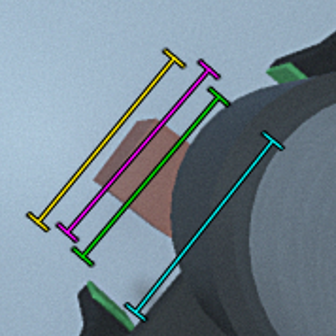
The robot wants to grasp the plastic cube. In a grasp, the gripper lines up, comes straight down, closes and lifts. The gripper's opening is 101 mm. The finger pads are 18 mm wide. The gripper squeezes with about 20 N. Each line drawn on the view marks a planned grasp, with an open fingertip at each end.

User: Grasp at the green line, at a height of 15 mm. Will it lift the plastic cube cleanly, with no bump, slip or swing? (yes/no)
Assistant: yes
